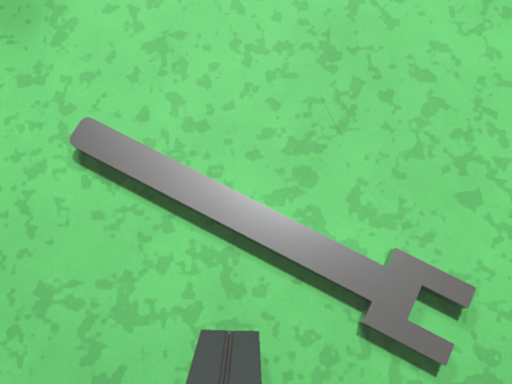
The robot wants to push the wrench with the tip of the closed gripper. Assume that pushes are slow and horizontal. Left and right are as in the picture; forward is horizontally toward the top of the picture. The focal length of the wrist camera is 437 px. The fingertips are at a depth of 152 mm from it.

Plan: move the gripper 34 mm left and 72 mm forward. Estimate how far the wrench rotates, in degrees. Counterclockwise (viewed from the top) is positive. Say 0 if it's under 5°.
-12

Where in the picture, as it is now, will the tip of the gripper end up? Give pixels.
[145, 147]
